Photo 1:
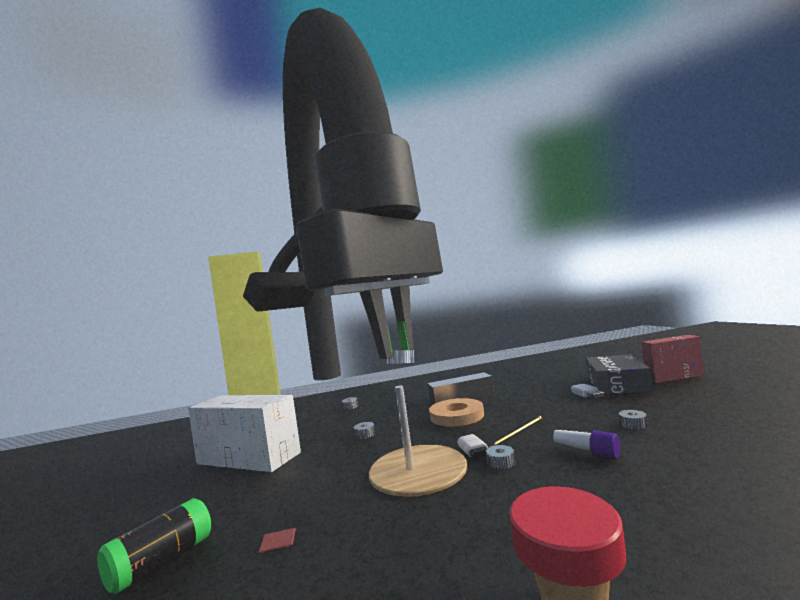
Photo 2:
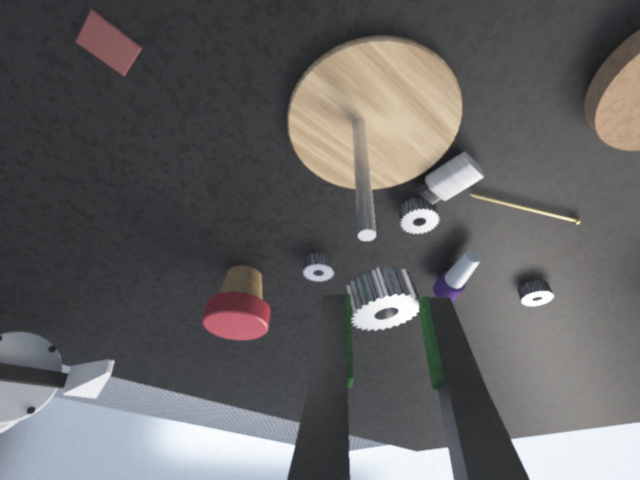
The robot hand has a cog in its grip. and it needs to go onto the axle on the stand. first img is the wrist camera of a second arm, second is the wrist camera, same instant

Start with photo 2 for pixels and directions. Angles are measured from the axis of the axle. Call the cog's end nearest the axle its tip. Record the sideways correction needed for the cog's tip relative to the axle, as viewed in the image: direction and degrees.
Right, 11°

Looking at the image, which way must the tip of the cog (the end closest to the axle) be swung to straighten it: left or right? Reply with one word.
right

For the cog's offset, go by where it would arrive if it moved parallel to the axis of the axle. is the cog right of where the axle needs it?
yes

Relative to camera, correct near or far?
Near

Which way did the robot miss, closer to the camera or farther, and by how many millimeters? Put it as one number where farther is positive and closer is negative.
+3 mm
